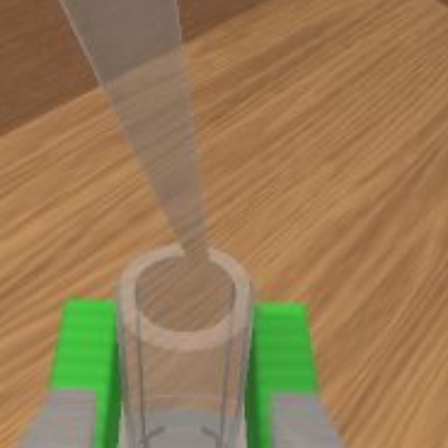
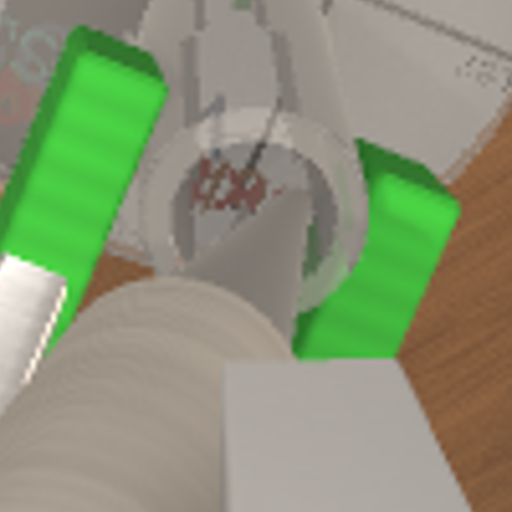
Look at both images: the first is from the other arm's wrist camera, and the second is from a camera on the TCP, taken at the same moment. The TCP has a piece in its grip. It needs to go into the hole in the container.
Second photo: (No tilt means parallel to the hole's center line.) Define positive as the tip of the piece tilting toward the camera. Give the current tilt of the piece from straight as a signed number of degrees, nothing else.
-6.7
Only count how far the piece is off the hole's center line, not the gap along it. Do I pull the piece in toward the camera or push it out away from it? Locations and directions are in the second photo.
Push it out away from the camera, 1 mm.
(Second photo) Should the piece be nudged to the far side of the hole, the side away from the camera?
Yes
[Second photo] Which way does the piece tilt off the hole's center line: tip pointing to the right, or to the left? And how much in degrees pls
11.1 deg right
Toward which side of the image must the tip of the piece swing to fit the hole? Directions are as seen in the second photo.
Left
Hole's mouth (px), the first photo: [185, 292]
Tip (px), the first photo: [200, 264]
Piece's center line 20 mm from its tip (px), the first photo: [157, 120]
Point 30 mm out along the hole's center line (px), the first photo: [188, 53]
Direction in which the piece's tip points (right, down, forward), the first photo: [0.22, 0.79, 0.58]
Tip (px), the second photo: [295, 201]
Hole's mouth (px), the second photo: [254, 219]
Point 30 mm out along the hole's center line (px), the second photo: [277, 413]
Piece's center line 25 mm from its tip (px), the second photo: [227, 317]
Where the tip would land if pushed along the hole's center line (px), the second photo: [294, 193]
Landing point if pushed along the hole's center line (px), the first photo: [200, 273]
